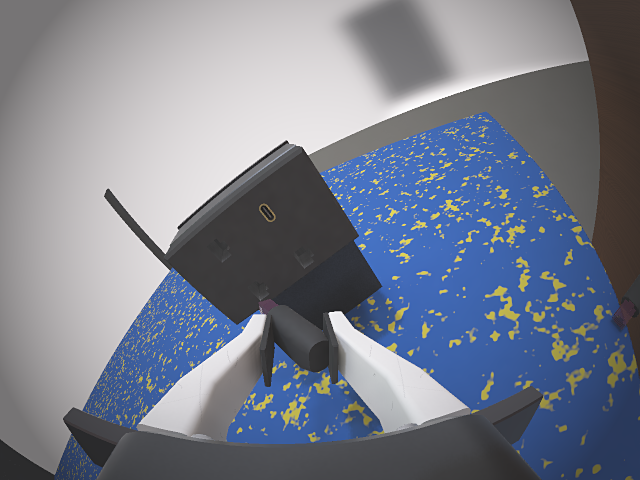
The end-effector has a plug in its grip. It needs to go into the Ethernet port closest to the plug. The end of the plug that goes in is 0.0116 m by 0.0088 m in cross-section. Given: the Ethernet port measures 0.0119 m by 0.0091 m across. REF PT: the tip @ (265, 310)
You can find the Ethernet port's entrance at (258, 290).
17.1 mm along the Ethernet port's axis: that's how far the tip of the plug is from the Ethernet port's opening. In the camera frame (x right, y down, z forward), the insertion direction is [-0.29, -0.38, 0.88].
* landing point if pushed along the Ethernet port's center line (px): (262, 292)
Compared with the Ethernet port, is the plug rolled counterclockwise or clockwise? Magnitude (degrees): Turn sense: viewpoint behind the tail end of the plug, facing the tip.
35° clockwise
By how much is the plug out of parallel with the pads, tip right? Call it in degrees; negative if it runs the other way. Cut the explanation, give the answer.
-30
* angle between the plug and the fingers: 30°
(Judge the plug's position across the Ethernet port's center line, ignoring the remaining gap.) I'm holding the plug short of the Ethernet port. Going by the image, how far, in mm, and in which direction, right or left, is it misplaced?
2.2 mm, right
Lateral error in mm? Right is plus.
2.2 mm
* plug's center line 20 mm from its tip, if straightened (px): (271, 337)
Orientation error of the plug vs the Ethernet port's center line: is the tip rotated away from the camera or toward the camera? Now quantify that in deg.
11° away
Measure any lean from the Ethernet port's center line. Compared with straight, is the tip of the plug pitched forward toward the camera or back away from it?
The tip is pitched back away from the camera.
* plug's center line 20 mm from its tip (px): (284, 327)
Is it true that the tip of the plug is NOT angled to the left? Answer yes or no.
no
